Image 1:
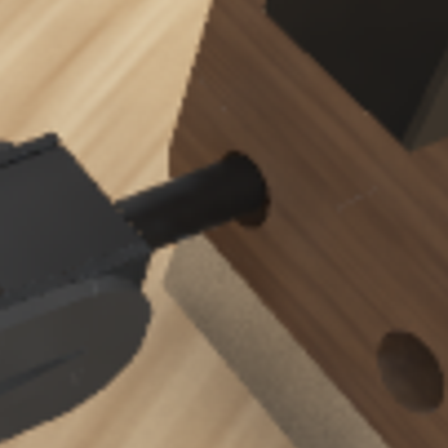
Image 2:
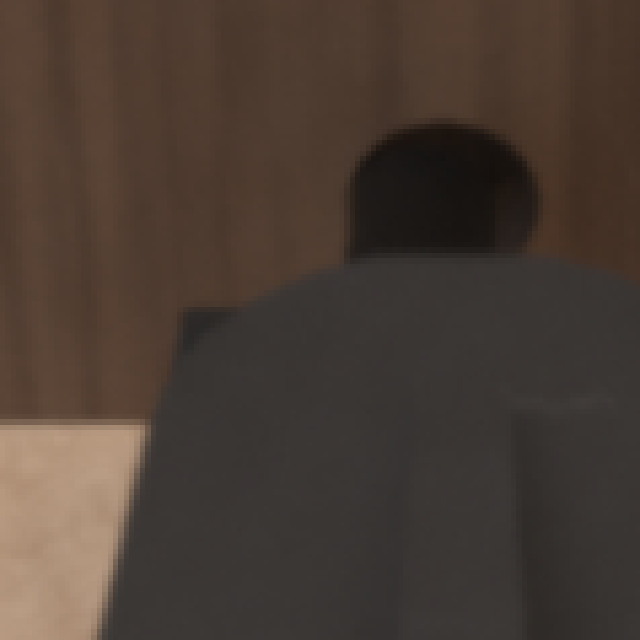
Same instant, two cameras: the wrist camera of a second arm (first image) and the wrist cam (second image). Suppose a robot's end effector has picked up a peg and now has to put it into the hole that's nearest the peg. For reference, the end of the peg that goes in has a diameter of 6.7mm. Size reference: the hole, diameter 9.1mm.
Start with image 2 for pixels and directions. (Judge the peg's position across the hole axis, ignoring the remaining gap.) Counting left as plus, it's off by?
1.0 mm
